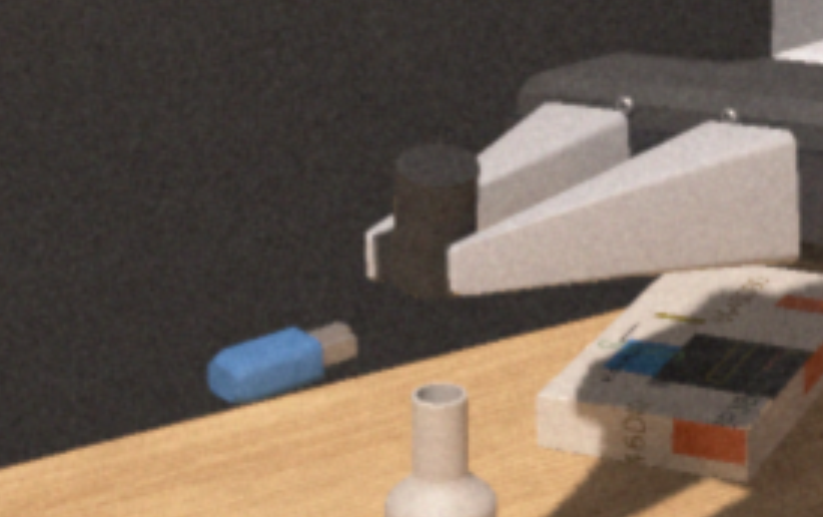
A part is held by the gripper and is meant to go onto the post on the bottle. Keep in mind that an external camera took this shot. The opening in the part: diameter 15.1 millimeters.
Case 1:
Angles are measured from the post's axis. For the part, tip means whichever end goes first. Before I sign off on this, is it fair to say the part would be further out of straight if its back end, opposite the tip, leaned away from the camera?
No
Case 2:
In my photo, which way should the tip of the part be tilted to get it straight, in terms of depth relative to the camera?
Toward the camera
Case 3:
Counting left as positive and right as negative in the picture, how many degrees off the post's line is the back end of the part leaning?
-3°
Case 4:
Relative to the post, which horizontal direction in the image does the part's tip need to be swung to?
Right
